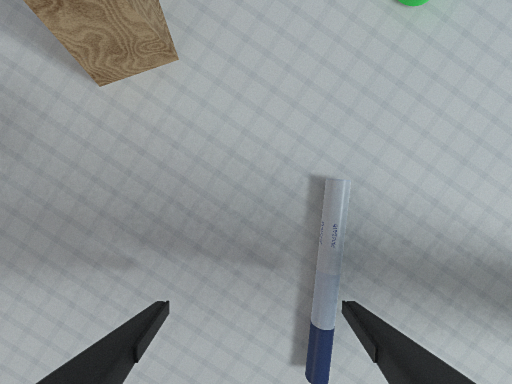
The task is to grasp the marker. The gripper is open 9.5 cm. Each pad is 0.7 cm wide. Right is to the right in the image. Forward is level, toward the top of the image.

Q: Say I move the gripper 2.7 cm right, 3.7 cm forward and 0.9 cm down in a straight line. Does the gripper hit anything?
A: No
